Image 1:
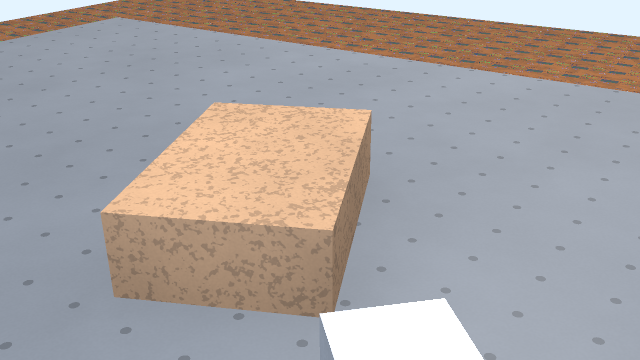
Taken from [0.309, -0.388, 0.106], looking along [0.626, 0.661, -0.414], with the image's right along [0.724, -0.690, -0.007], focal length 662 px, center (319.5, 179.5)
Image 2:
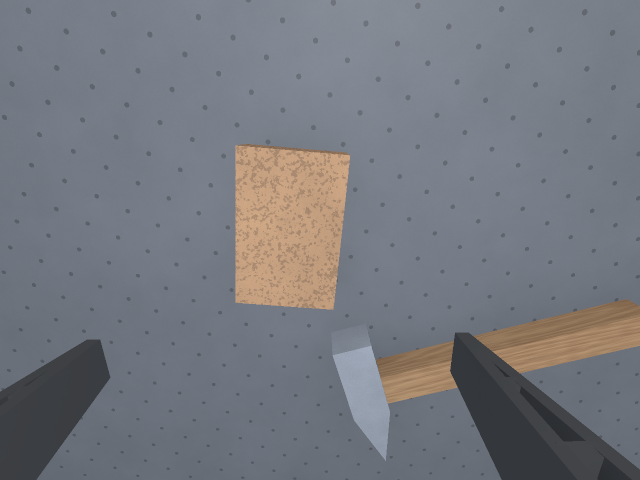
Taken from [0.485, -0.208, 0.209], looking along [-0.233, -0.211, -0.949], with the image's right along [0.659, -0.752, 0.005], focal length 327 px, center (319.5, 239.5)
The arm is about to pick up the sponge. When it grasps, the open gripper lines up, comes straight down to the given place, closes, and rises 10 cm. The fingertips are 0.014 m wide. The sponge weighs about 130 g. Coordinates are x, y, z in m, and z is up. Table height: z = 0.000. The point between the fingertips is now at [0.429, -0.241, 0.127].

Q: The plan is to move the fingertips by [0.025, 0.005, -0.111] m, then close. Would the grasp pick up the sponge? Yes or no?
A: Yes

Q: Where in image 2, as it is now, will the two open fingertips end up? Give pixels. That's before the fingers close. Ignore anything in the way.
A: [232, 207] and [405, 203]

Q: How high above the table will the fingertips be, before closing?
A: 0.016 m
